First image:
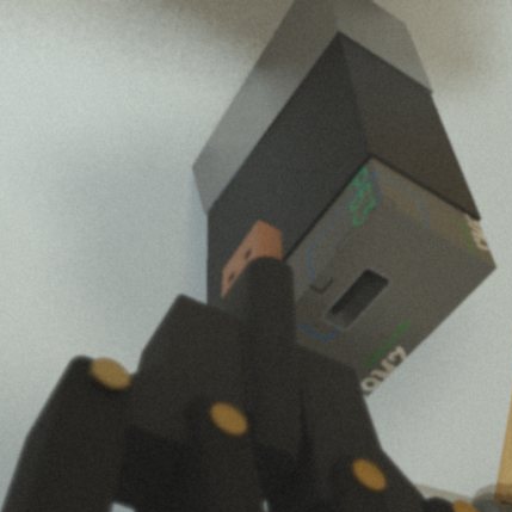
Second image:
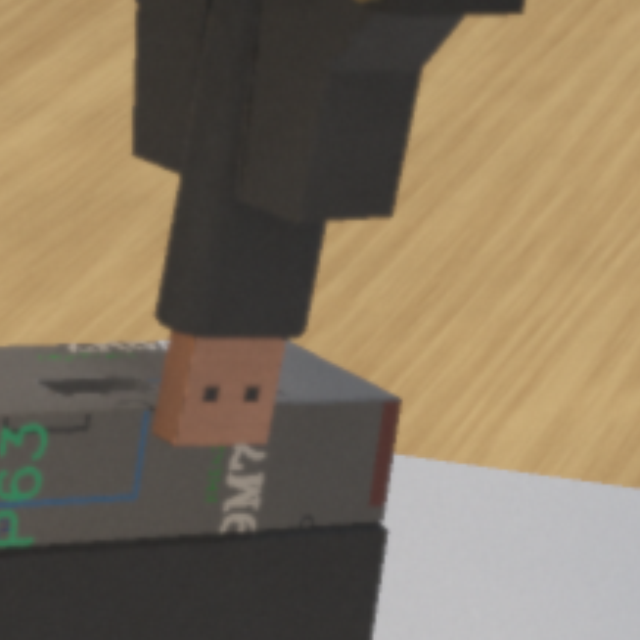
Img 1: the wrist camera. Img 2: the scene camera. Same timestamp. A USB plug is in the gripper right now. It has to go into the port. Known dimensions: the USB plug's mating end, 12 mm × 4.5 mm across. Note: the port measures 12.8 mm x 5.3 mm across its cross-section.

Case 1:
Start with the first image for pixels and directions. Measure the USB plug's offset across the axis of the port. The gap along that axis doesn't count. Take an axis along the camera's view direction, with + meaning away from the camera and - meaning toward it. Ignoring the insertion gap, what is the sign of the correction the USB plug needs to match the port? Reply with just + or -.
+
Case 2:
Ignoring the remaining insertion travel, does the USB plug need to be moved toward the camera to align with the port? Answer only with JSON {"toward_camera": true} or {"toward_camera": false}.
{"toward_camera": false}
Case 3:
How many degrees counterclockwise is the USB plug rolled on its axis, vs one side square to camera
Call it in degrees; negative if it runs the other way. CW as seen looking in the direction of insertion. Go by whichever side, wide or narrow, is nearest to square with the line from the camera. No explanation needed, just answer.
-29.8
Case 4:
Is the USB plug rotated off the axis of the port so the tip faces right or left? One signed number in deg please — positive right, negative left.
2.3
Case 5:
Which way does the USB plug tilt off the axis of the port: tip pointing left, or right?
Right
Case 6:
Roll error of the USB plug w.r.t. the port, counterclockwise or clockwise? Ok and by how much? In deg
3.6° counterclockwise
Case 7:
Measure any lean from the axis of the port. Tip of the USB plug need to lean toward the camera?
No
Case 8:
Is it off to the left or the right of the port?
left
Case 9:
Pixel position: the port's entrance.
(356, 299)
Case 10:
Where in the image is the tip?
(251, 250)
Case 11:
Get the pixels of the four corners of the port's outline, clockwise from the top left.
(366, 267), (391, 280), (345, 330), (321, 317)
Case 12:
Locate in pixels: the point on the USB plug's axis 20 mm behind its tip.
(251, 328)
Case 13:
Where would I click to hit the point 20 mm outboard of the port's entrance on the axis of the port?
(370, 374)
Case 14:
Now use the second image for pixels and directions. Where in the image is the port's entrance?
(97, 386)
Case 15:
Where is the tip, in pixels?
(209, 439)
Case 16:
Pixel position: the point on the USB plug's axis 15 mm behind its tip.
(235, 301)
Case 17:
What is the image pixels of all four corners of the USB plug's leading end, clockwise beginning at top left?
(150, 433), (242, 432), (267, 445), (174, 447)
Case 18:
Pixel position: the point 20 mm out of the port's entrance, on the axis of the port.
(120, 207)
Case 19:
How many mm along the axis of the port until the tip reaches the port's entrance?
0.5 mm
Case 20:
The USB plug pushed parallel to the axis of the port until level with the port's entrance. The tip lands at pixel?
(208, 444)
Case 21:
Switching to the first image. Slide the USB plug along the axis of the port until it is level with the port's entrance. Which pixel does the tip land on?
(251, 249)
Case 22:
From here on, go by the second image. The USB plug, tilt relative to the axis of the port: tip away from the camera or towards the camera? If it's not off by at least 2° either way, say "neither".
neither
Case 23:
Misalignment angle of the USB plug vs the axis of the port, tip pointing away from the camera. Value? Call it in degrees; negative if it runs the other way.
-1.2
